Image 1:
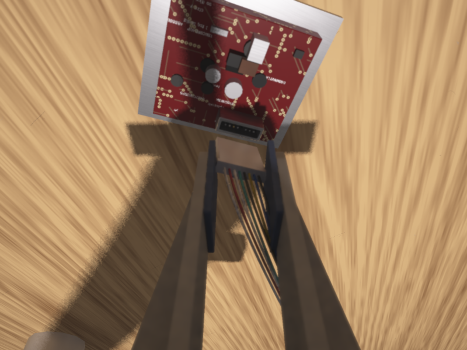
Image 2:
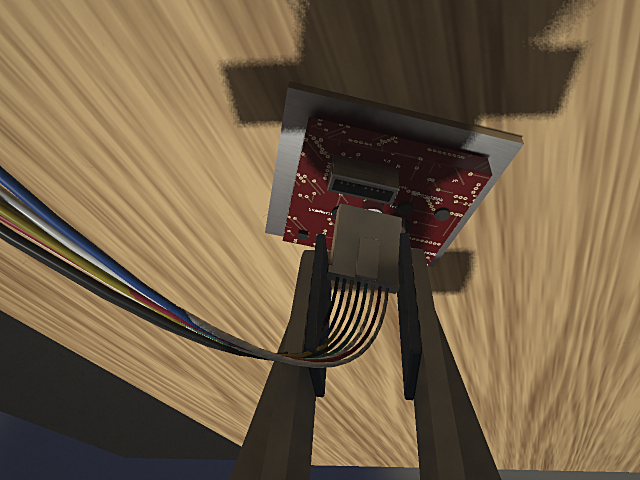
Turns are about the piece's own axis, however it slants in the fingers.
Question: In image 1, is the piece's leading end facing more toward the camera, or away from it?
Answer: Away

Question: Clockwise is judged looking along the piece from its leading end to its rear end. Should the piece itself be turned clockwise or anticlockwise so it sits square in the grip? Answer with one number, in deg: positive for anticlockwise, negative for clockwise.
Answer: -18

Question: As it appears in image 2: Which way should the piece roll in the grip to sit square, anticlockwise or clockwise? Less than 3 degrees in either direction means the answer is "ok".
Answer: Anticlockwise
